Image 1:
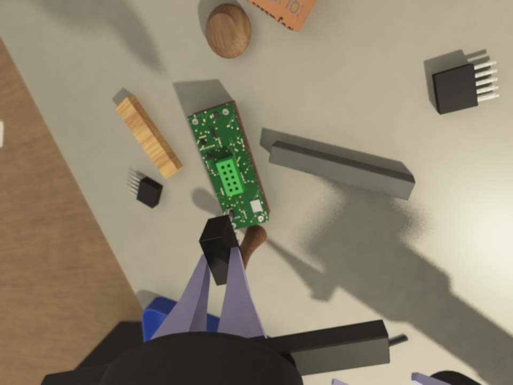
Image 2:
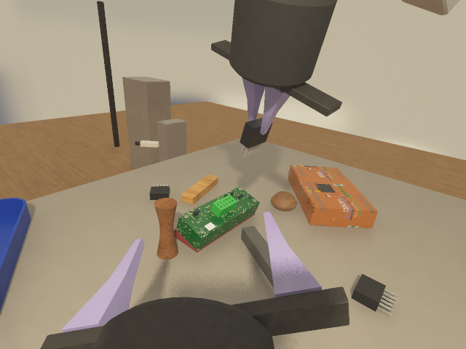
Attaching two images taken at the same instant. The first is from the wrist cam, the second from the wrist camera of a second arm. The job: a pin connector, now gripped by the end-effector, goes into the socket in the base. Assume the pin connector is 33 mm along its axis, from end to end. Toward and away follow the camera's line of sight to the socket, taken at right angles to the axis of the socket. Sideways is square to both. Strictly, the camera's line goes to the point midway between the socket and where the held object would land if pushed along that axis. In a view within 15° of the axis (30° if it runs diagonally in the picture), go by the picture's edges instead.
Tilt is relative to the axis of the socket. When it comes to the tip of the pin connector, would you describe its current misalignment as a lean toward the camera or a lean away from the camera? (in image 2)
Away
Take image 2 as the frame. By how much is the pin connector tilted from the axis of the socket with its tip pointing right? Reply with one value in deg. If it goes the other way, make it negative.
2
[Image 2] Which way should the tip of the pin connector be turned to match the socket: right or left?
Left
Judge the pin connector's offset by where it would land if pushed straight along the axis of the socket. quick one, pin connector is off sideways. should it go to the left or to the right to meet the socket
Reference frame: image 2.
to the left
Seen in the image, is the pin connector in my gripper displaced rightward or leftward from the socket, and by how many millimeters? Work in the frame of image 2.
Rightward, 5.2 mm
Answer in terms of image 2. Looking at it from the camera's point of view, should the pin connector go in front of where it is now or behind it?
behind
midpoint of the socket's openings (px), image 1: [229, 178]
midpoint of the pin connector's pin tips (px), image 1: [229, 226]
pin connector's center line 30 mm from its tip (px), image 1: [220, 258]
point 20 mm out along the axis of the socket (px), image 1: [225, 185]
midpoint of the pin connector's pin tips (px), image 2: [249, 152]
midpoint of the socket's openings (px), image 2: [225, 202]
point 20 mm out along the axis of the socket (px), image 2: [230, 189]
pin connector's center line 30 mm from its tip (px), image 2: [258, 125]
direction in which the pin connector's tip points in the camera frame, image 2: [-0.23, 0.76, 0.61]
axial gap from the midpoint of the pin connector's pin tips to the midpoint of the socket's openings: 8.06 cm
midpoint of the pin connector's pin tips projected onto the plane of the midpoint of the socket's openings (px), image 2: [227, 210]
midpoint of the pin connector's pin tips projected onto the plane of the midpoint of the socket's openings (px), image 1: [244, 183]
